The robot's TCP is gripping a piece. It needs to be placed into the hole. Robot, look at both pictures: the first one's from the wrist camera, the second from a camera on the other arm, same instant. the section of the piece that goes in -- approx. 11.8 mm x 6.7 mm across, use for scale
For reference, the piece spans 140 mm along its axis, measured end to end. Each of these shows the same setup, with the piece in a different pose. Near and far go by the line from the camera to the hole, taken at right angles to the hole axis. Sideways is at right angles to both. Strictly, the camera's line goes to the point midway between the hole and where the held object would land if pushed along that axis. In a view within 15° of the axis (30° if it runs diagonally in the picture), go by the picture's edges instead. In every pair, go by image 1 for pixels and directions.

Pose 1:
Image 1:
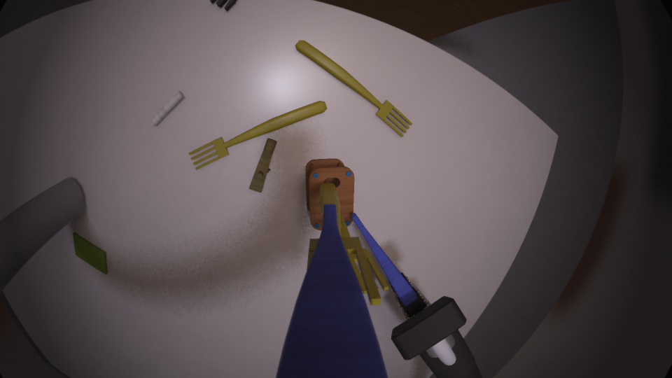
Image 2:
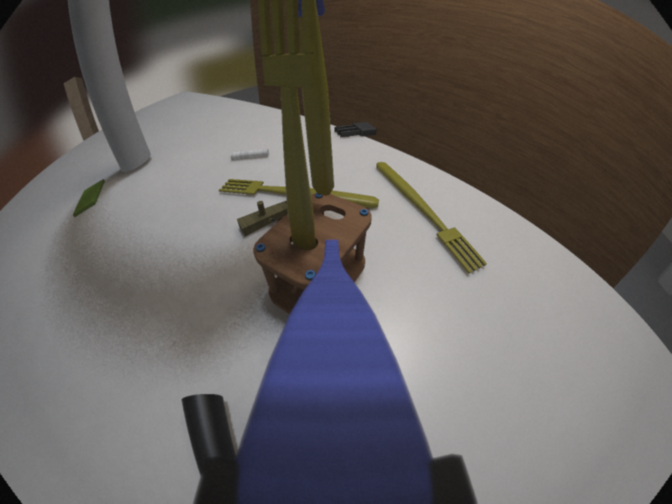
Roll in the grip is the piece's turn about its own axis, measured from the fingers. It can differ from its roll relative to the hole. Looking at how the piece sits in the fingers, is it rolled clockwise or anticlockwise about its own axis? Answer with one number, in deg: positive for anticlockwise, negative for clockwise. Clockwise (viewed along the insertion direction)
1
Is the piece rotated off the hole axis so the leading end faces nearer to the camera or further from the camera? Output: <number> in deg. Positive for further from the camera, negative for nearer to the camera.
9
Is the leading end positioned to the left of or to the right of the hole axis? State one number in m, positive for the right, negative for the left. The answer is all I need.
-0.004

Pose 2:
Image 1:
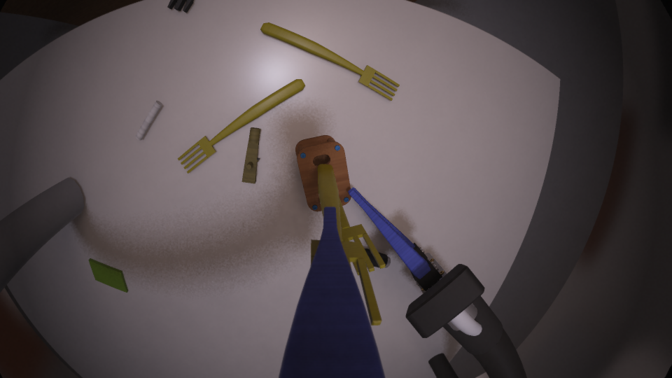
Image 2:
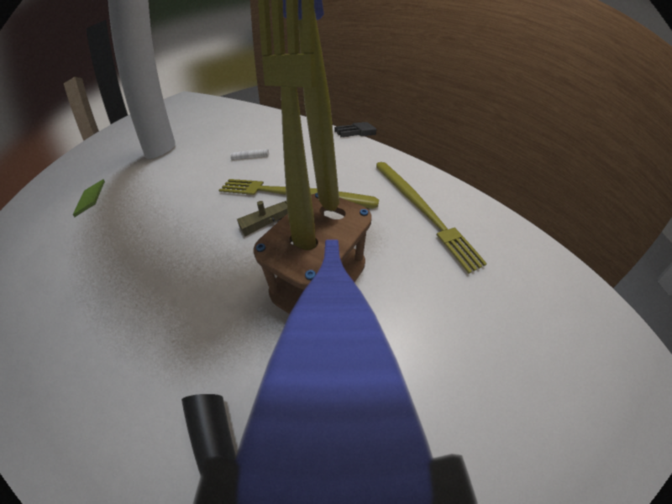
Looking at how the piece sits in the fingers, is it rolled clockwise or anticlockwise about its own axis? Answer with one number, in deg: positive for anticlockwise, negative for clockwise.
-6
